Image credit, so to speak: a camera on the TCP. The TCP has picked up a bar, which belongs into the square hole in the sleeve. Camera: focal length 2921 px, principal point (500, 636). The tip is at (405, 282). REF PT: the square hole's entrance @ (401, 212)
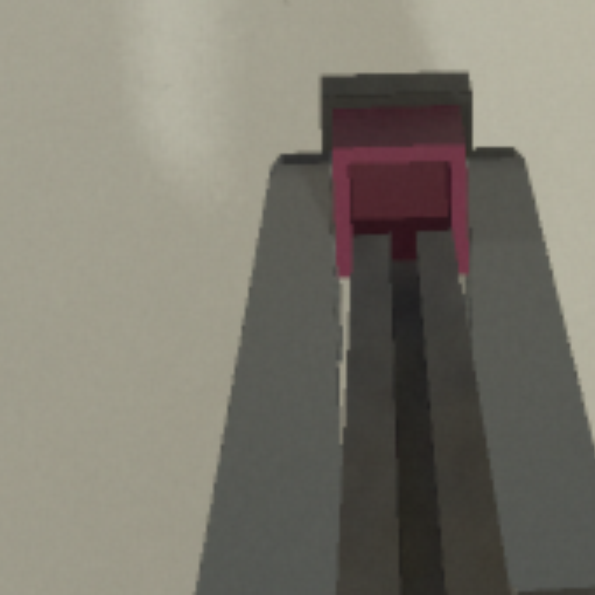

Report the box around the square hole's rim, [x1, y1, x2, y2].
[348, 160, 453, 263]
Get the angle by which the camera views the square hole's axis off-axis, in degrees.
14 degrees
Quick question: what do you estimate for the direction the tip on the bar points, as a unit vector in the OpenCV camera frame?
[-0.04, -0.29, 0.96]
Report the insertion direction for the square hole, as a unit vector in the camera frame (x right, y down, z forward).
[-0.05, -0.37, 0.93]
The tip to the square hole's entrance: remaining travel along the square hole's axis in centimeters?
Can't tell exactly from nearly end-on: roughly 1.20 to 4.50 cm. A side view would settle it.
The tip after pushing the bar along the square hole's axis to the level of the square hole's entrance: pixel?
(401, 214)
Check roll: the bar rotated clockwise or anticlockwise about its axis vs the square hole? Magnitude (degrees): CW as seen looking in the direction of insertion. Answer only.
Anticlockwise, 2 degrees
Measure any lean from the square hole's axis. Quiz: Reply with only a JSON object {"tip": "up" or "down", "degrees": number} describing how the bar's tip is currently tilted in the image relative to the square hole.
{"tip": "down", "degrees": 5}
